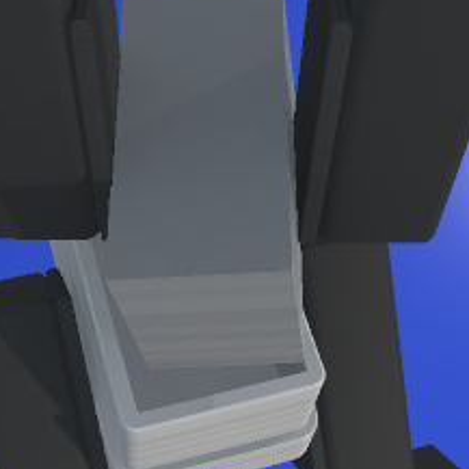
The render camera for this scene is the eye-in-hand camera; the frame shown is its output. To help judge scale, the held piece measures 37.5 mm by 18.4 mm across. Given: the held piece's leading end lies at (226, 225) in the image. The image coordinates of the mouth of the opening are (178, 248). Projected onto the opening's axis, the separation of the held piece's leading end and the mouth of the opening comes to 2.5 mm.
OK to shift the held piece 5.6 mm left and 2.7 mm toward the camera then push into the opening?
No. Tilt the held piece's rear end 11 degrees right and 3 degrees away from the camera, pivoting on its leading end. Turn it 17 degrees counterclockwise, as seen from its rear end. Then make that move, and slide it straight in.
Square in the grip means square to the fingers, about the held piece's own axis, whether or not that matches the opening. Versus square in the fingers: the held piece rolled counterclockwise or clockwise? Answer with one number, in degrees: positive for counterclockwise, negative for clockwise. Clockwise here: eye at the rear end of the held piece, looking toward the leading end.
0
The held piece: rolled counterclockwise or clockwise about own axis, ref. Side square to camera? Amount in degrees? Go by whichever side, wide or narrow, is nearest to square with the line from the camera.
clockwise, 12 degrees
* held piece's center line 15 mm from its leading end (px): (211, 162)
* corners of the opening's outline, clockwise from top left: (63, 137), (214, 108), (307, 371), (138, 413)
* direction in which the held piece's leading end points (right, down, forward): [0.11, 0.46, 0.88]
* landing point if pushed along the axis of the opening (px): (224, 235)
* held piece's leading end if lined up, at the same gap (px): (179, 238)
